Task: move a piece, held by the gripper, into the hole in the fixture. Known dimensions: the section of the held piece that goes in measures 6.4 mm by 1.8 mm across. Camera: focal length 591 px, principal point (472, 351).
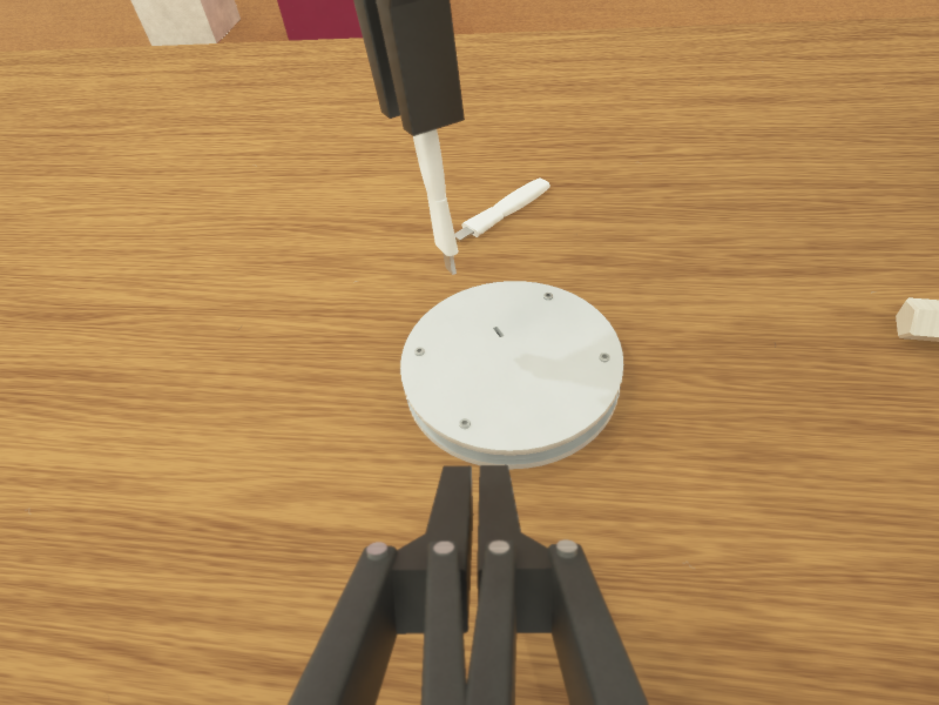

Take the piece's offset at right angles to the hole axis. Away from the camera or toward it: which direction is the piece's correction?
Away from the camera.

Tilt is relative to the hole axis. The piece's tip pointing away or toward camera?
toward

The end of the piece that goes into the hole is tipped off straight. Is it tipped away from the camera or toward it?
toward

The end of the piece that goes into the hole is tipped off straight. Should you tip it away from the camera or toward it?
away

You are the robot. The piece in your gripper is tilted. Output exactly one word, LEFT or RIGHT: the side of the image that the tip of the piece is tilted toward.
RIGHT

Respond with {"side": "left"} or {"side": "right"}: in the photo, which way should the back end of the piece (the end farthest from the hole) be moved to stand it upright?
{"side": "right"}

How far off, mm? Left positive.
16.7 mm

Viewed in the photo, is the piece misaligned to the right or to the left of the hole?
Left
